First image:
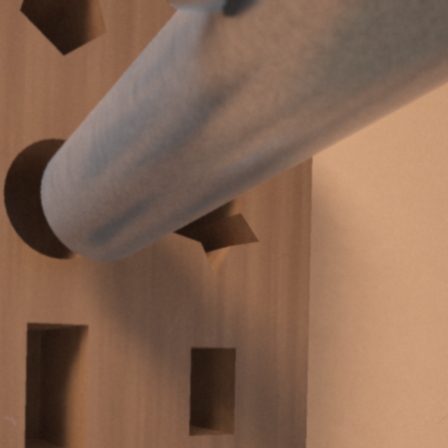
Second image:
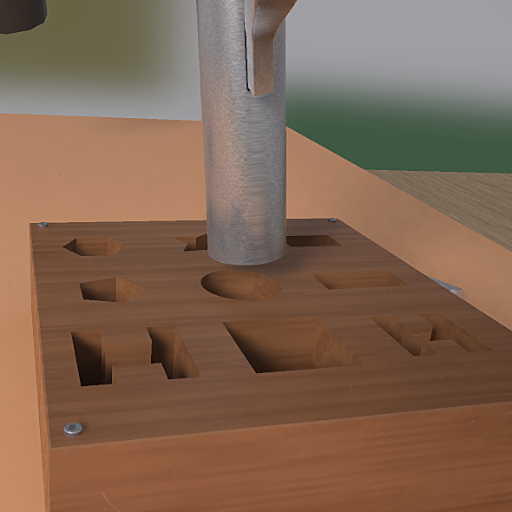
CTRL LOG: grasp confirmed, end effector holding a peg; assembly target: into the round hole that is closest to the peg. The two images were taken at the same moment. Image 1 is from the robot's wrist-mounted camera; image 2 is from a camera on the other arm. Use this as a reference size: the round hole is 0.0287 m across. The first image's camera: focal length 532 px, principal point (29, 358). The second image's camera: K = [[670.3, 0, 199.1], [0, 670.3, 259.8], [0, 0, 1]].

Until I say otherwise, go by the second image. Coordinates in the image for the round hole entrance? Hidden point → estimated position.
(241, 284)
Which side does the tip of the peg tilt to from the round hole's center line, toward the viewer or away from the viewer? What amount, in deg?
away, 2°
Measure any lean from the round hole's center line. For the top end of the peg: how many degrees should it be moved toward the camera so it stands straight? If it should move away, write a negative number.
-2°
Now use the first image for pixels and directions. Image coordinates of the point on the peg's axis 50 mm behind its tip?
(270, 62)
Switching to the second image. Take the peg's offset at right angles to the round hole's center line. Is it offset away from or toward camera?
Away
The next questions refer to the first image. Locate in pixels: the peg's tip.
(98, 201)
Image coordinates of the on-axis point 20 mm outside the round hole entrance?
(99, 172)
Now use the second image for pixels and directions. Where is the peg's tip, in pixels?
(247, 251)
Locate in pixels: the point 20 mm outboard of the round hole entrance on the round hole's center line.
(245, 230)
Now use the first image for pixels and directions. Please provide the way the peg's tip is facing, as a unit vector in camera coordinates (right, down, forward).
[-0.35, 0.10, 0.93]
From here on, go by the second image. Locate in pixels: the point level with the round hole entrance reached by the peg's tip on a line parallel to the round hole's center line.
(244, 279)
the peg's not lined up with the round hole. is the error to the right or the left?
to the right
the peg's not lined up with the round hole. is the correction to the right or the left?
to the left
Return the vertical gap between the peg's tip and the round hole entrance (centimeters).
1.07 cm
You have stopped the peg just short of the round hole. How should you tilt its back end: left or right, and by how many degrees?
Right, 6°
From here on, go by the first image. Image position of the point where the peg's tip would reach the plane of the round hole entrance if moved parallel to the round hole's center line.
(78, 213)
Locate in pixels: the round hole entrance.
(60, 199)
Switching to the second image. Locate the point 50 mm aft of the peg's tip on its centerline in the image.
(243, 107)
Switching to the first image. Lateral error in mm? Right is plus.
4.6 mm
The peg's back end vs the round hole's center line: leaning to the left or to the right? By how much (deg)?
right, 1°
